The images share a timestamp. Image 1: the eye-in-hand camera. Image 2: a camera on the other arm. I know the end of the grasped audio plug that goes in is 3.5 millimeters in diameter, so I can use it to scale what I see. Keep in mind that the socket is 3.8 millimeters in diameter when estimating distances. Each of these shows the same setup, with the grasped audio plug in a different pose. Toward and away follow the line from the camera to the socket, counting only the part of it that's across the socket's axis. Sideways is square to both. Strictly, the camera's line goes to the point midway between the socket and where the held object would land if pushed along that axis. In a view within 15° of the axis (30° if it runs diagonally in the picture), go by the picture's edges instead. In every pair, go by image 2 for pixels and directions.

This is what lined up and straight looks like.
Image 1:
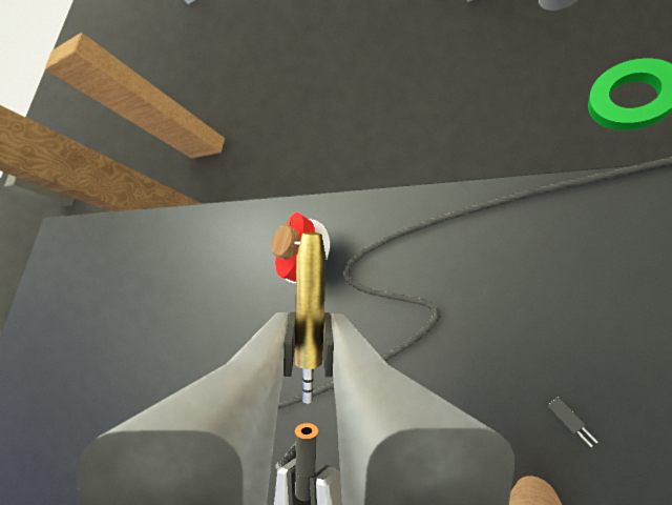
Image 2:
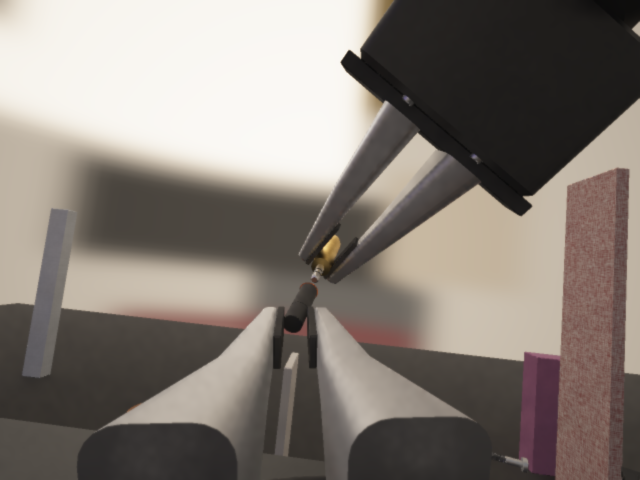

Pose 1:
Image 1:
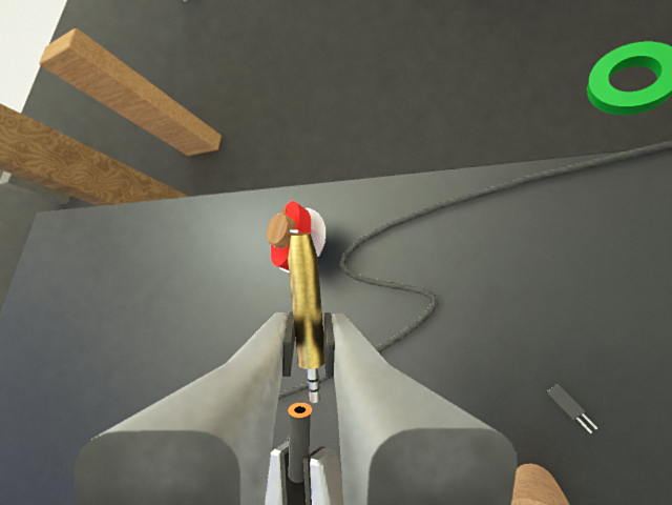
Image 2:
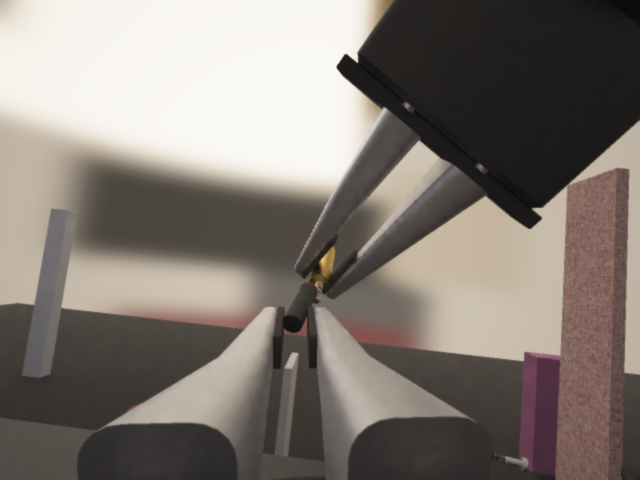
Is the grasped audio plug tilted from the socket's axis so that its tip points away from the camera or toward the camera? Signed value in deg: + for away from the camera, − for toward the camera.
1.9
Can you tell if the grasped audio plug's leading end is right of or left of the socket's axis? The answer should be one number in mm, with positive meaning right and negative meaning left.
4.1
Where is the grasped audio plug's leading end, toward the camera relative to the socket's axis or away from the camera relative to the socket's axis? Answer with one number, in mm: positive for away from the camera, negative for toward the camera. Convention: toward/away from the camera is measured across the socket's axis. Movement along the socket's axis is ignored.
3.6
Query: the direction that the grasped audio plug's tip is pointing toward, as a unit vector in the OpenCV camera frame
[-0.11, 0.37, -0.92]

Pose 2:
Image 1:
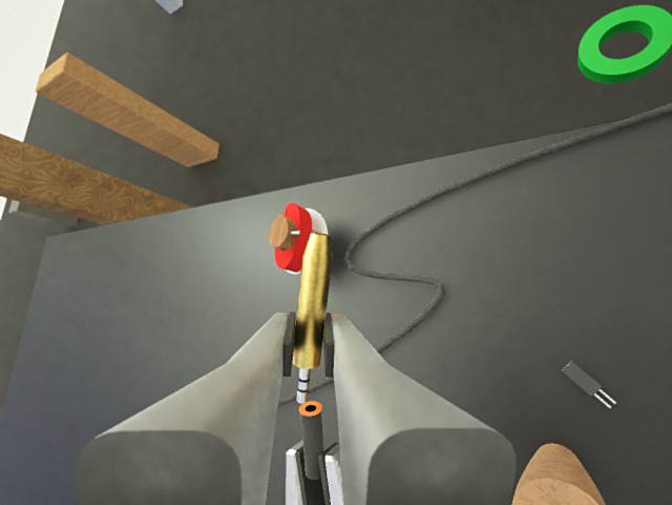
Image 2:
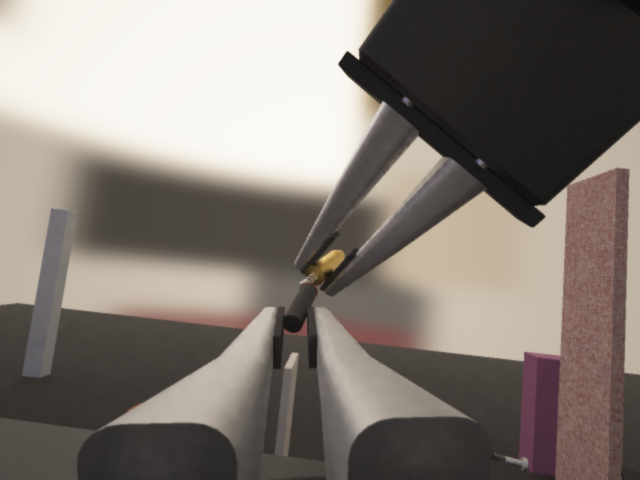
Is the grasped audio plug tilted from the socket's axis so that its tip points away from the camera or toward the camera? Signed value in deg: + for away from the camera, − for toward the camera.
-2.9
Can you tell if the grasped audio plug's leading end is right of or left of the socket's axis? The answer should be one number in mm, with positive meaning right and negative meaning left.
-2.9
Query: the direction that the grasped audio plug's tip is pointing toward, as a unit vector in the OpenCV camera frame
[-0.32, 0.18, -0.93]
